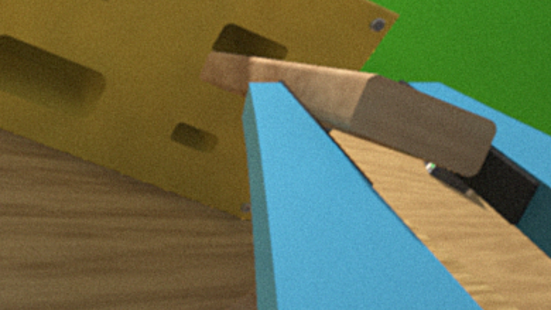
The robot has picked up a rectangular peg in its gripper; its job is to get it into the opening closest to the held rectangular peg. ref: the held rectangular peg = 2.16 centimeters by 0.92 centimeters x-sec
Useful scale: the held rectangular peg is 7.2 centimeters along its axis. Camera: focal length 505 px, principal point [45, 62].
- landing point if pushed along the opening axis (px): [222, 59]
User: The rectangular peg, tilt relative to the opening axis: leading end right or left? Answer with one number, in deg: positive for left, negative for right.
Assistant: 1
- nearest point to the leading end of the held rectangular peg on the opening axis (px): [268, 67]
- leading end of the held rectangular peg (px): [238, 78]
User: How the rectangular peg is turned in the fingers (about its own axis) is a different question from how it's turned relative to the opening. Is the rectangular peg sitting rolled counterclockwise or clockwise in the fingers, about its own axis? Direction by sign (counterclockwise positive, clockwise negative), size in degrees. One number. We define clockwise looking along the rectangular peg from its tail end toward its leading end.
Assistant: -22
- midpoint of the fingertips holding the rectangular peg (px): [335, 97]
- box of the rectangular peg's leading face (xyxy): [198, 50, 278, 106]
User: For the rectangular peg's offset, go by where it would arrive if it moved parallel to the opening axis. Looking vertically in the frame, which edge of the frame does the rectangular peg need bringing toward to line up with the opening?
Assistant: The top edge
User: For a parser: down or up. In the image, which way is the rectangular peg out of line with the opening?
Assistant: down
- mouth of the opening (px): [250, 49]
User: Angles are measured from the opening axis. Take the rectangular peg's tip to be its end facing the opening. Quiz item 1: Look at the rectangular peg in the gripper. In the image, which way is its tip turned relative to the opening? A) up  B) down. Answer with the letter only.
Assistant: B
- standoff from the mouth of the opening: 14.3 mm
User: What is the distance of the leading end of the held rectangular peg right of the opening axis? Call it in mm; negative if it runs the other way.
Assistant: -8.3
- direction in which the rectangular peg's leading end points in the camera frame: [-0.01, -0.07, 1.00]
